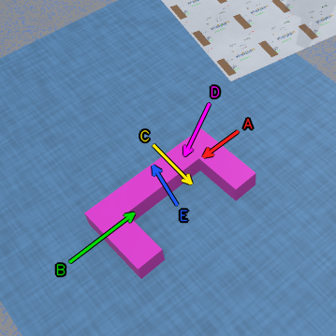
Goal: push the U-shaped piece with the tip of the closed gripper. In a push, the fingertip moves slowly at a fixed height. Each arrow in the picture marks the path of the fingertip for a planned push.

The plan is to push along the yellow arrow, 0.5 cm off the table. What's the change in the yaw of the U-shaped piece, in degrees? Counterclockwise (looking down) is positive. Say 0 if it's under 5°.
-23
